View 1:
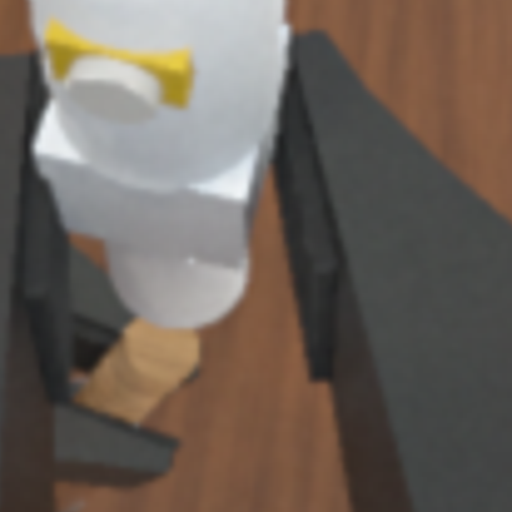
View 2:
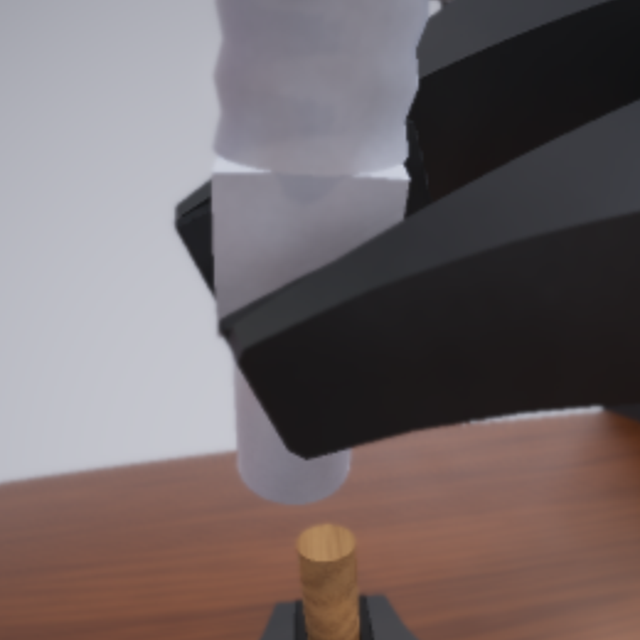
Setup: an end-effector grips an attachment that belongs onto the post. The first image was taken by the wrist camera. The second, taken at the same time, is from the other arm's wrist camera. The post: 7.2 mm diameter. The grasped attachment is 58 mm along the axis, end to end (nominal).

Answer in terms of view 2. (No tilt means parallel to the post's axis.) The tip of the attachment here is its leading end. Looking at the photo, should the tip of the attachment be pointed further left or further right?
It should be pointed further right.
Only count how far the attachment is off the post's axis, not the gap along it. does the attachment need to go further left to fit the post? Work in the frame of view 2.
no
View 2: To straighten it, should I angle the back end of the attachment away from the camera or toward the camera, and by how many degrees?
Away from the camera, 16 degrees
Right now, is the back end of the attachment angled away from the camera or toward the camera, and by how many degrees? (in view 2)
Toward the camera, 16 degrees
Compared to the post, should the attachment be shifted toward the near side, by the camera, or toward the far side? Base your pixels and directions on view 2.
Toward the far side, 2.6 mm.
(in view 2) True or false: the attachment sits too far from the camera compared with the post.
False
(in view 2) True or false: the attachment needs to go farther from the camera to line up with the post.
True
